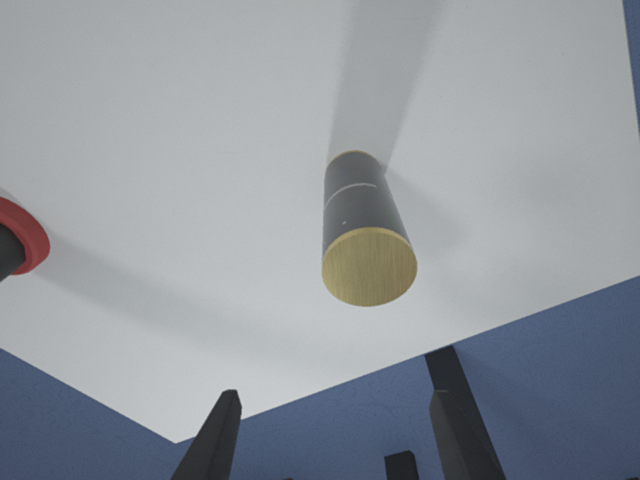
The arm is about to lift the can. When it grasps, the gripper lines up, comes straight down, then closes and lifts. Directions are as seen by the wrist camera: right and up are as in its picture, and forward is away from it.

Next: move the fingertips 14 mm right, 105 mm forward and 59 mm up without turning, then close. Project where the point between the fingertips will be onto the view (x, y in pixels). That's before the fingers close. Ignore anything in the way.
(347, 233)

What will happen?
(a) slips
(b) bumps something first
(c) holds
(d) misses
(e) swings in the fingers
b
